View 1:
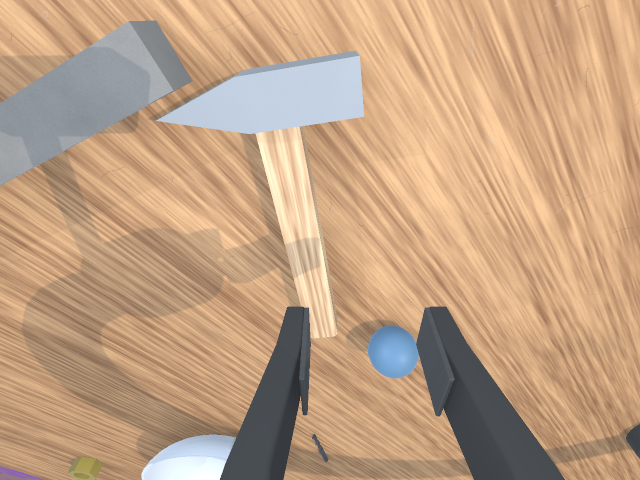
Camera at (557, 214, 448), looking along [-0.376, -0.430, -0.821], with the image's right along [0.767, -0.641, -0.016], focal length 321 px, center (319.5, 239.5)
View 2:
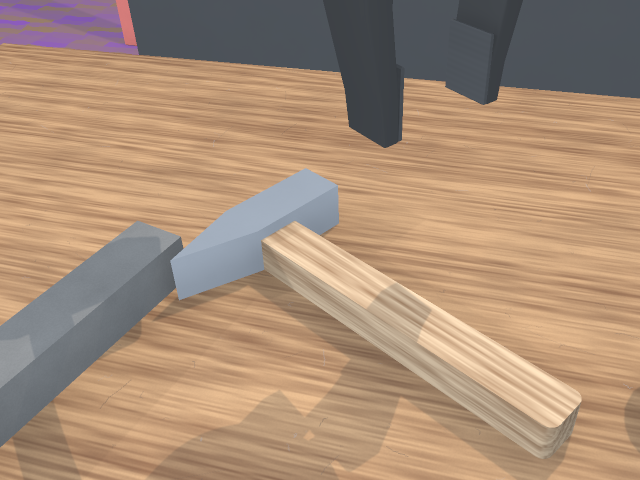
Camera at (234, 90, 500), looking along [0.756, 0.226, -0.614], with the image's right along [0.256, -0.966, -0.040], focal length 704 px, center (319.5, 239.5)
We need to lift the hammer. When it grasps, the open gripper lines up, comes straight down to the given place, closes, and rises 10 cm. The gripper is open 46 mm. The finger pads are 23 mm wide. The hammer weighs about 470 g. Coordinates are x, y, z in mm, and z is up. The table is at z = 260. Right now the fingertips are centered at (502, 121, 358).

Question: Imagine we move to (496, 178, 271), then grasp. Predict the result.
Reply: It's held firmly, and lifts cleanly.

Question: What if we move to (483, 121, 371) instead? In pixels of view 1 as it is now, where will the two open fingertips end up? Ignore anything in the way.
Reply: (272, 371) and (385, 372)

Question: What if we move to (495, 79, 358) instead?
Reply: (354, 377) and (449, 378)
